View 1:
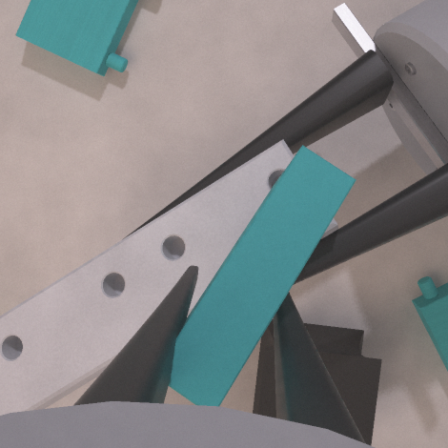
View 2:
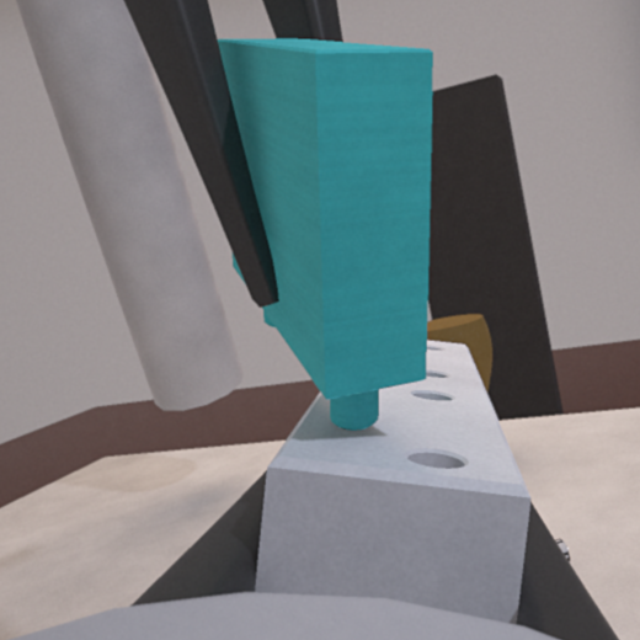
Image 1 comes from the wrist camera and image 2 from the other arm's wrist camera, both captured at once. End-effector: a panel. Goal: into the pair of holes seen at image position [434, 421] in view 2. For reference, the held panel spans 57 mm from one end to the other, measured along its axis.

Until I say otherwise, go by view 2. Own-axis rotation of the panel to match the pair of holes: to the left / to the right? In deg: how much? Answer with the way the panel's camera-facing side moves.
left, 27 deg
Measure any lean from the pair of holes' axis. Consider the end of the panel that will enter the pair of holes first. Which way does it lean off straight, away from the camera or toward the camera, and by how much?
Away from the camera, 17°
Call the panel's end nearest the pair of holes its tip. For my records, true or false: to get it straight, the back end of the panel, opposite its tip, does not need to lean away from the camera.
False
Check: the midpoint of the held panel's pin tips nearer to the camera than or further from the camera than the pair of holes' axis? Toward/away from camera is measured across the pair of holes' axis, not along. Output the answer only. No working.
further
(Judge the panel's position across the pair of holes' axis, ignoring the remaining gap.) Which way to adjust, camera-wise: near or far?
Near.
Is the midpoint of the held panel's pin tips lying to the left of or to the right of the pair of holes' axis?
left
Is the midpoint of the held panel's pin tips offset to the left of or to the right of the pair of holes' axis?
left
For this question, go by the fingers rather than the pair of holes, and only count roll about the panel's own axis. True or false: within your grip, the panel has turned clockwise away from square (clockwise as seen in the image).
True
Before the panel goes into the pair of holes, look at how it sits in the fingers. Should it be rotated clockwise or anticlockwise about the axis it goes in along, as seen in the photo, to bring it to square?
It should be rotated anticlockwise.
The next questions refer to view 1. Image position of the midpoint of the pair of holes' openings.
(226, 214)
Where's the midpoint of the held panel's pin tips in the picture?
(235, 286)
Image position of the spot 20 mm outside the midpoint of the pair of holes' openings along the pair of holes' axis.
(212, 207)
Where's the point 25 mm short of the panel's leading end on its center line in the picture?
(244, 281)
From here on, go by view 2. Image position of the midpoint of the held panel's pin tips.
(313, 364)
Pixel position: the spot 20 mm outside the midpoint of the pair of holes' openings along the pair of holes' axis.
(447, 306)
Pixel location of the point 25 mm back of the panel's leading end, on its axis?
(308, 234)
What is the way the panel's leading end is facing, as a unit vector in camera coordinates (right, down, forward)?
[-0.01, 0.94, 0.33]
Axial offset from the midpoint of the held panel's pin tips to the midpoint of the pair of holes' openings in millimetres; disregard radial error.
6.0 mm
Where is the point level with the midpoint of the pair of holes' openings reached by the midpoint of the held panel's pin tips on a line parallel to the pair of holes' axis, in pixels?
(310, 396)
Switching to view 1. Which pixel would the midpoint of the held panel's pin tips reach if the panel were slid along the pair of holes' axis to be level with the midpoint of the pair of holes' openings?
(238, 286)
